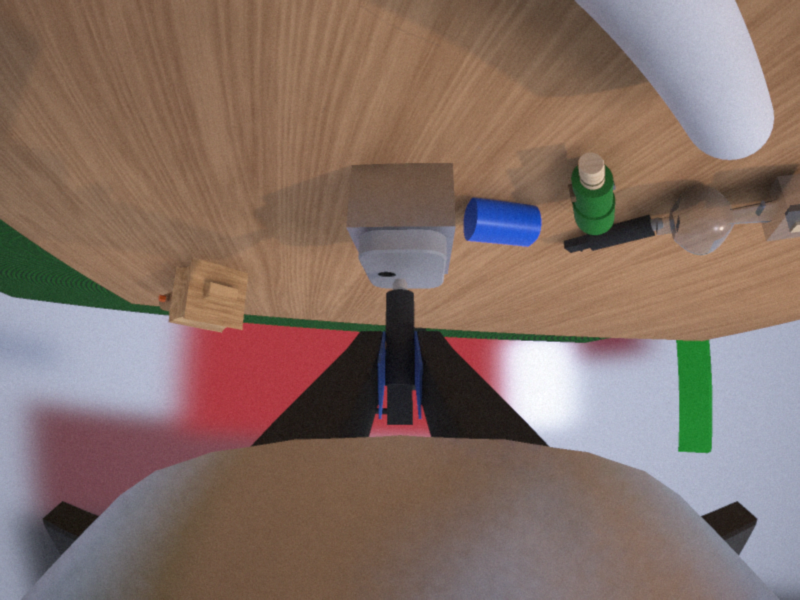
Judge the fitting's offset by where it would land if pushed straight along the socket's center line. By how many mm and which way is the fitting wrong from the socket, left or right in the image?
5.6 mm right
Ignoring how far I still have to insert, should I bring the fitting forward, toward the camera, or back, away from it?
I should bring it back.
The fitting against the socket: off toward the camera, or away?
toward the camera
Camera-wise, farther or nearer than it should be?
Nearer
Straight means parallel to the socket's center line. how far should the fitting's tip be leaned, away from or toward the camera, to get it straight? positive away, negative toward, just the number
-6°
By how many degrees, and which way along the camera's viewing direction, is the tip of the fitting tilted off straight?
6° away from the camera
